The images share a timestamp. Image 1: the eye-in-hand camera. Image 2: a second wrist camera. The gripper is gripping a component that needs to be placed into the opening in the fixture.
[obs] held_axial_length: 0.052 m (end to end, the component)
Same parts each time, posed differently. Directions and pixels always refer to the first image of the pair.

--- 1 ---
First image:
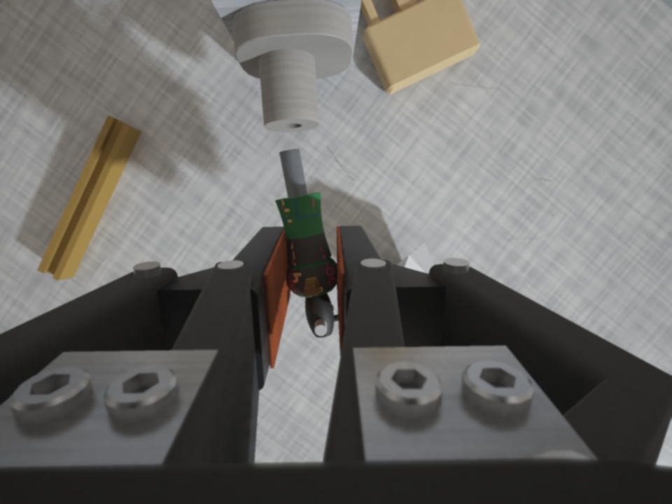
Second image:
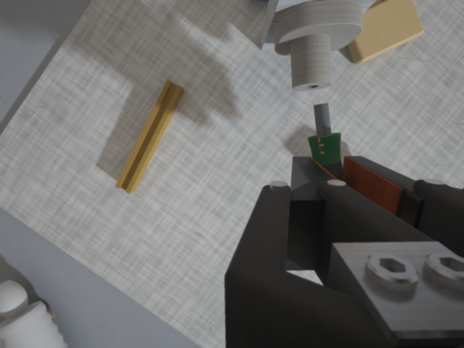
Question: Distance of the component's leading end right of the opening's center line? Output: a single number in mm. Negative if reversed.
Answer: -1.2
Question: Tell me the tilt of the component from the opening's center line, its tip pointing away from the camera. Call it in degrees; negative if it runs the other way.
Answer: -5
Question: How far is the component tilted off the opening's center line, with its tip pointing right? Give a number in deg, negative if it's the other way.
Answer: -6
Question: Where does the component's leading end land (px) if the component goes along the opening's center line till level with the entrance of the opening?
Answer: (286, 116)
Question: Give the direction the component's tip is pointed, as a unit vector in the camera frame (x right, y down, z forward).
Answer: [-0.17, -0.97, -0.19]
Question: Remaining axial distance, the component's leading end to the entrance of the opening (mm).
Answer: 8.8 mm

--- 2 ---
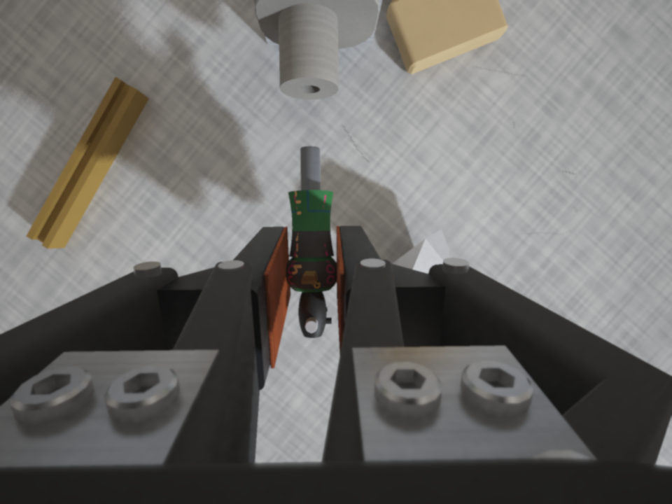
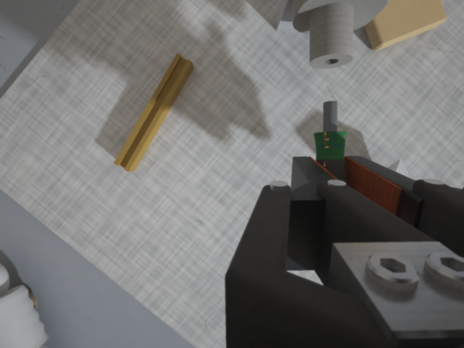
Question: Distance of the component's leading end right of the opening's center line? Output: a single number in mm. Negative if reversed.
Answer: 0.0
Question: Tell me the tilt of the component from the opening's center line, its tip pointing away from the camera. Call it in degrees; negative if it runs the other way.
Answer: 0
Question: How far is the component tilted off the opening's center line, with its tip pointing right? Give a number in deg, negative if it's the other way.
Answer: 0
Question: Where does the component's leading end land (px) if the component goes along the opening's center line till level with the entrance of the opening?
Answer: (309, 89)
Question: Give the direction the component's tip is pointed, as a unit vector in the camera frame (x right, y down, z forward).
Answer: [-0.01, -1.00, -0.05]
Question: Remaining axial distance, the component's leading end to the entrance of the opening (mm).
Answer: 15.8 mm

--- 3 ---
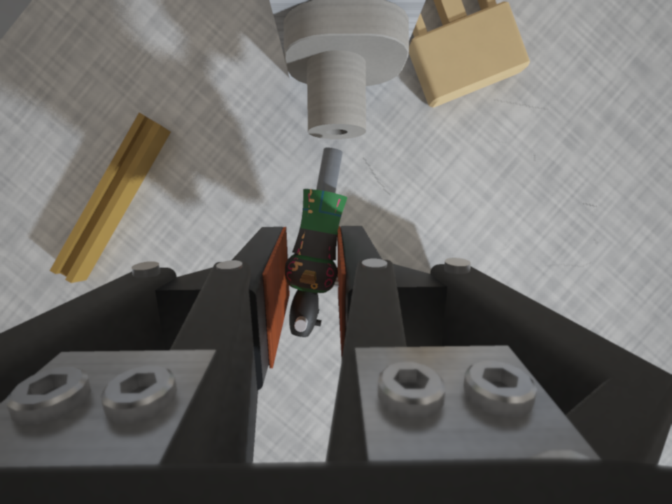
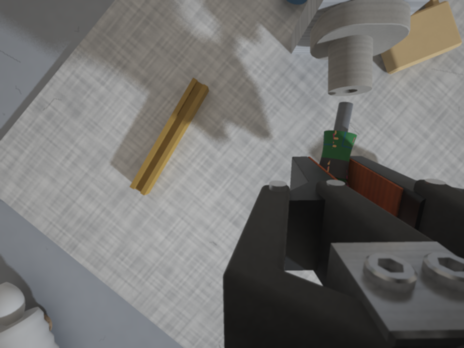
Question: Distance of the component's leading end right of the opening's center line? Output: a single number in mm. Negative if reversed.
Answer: -1.1
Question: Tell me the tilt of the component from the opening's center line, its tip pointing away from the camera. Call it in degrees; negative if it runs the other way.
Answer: 0
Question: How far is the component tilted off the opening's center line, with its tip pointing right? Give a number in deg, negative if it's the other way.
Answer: 11
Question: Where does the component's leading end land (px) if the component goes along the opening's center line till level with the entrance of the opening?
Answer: (333, 132)
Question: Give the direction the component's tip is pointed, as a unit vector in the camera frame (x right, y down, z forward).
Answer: [0.18, -0.98, -0.04]
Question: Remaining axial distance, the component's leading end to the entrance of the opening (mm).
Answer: 4.8 mm
